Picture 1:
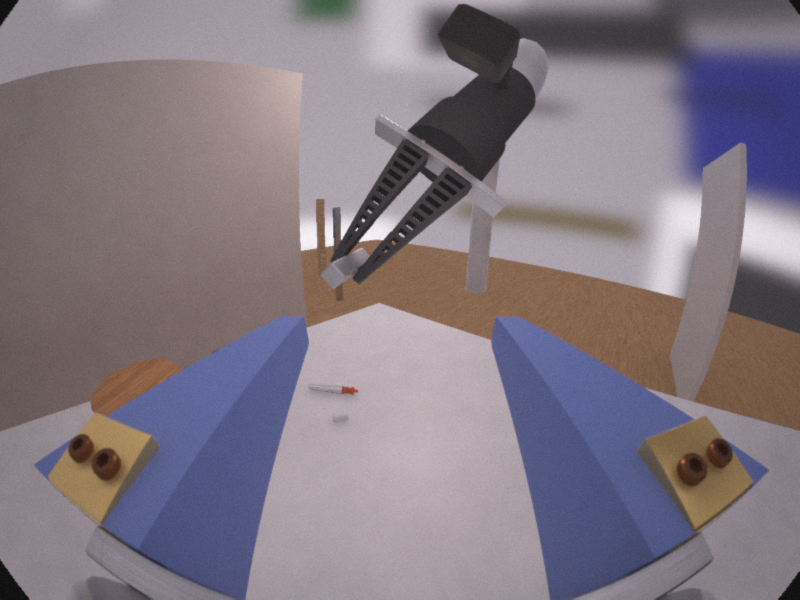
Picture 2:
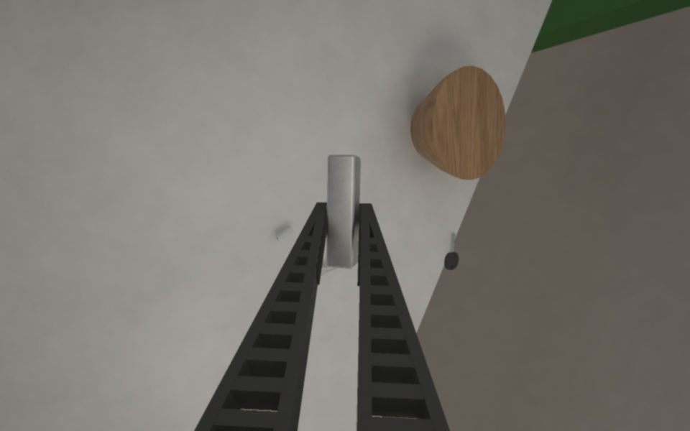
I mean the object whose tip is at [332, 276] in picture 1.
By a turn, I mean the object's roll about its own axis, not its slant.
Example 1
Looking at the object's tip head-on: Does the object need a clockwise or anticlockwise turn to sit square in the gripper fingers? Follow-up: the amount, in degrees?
12° anticlockwise
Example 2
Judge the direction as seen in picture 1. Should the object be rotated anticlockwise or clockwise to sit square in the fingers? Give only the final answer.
Anticlockwise
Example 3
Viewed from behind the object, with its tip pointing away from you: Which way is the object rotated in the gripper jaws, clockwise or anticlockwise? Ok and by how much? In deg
12° anticlockwise
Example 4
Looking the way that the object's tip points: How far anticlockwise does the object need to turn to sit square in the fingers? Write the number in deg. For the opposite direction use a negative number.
-12
